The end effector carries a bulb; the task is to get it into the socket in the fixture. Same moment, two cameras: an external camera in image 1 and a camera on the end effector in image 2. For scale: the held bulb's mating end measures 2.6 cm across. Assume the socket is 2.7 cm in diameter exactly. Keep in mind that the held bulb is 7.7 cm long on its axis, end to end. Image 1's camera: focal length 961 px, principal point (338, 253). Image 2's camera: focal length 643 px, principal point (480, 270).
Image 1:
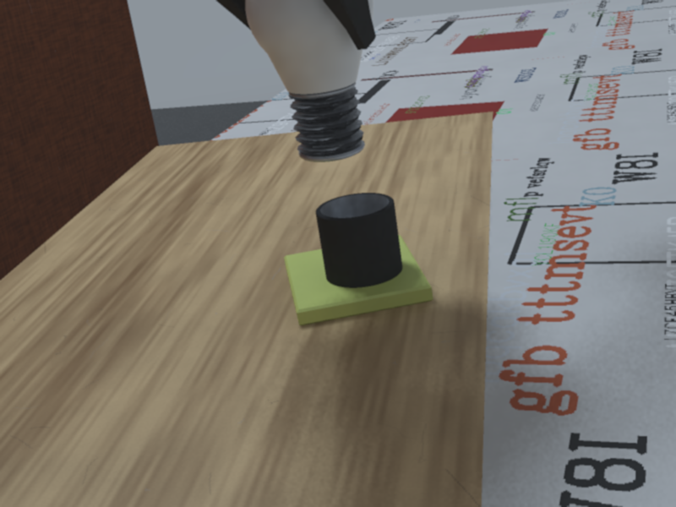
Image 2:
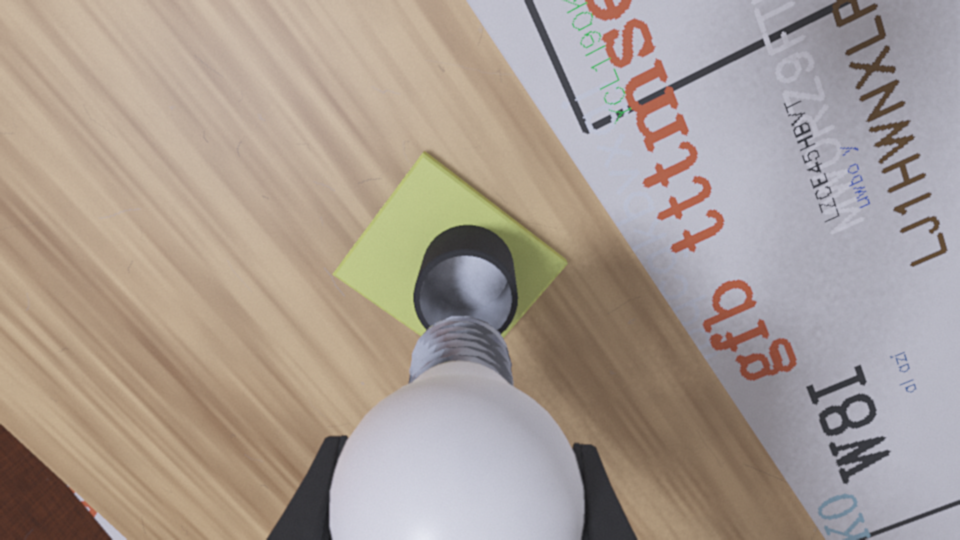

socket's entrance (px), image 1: (354, 205)
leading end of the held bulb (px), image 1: (332, 151)
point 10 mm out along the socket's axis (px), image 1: (351, 181)
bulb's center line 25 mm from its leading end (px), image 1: (322, 86)
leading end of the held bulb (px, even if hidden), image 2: (461, 358)
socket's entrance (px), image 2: (465, 299)
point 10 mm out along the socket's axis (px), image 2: (464, 312)
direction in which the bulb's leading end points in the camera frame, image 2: [-0.01, -0.34, 0.94]
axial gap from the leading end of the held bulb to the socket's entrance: 24 mm
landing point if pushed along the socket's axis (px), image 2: (464, 322)
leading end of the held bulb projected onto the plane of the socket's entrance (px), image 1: (341, 211)
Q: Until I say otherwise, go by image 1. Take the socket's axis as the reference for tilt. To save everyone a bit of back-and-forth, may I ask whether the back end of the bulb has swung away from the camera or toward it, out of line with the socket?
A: Toward
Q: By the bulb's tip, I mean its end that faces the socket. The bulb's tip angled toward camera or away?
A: away
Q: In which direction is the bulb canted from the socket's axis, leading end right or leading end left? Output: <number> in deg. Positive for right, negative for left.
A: 0
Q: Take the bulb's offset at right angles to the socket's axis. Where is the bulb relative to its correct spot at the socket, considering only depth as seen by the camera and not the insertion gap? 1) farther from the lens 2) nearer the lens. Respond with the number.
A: 2
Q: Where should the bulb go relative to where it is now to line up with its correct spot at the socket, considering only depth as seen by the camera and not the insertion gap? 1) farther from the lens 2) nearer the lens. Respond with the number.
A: 1
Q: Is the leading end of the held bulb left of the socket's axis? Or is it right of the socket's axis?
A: left
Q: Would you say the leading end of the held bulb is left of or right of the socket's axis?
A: left
